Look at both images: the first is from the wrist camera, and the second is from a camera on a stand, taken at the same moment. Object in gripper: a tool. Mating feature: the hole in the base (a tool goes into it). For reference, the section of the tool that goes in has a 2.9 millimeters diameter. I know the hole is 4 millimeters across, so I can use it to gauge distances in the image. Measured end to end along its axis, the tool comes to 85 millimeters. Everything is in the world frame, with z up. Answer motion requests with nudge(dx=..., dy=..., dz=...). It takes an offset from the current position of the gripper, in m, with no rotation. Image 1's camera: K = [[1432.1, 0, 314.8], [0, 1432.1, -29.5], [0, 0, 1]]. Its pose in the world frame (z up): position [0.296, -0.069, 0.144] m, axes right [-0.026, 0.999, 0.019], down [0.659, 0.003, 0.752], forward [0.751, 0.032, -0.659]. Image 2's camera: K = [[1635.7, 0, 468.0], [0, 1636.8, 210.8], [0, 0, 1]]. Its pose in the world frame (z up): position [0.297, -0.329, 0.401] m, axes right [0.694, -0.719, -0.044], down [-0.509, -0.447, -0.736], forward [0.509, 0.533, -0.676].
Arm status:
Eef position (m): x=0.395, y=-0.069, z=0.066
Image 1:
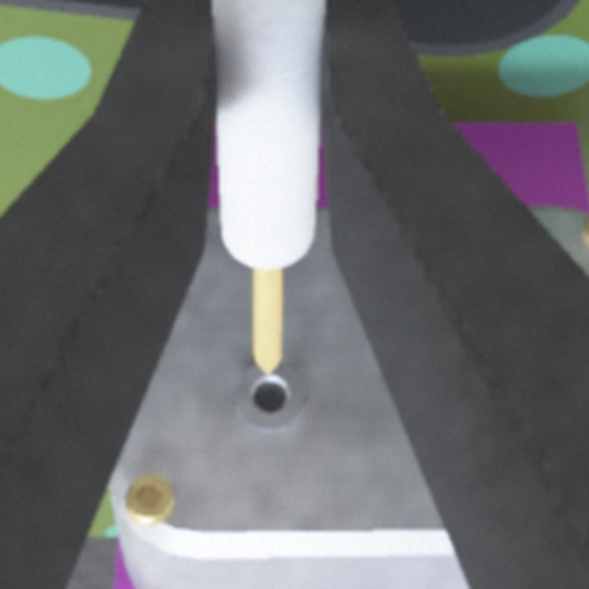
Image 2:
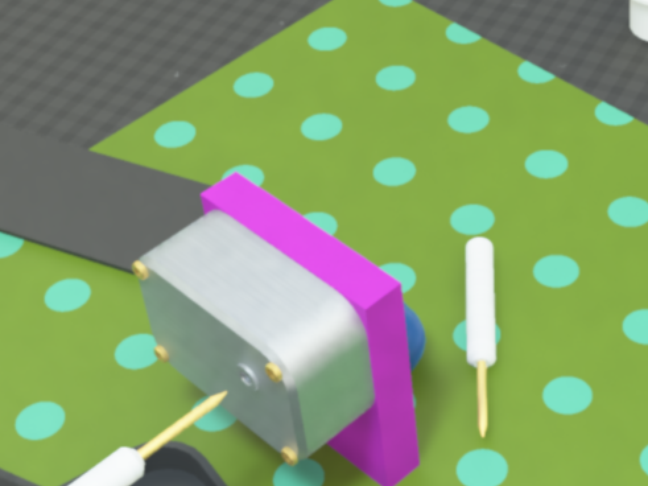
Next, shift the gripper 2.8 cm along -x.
nudge(dx=-0.028, dy=0.000, dz=0.000)

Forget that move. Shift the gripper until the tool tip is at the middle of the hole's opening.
nudge(dx=0.007, dy=0.000, dz=0.000)
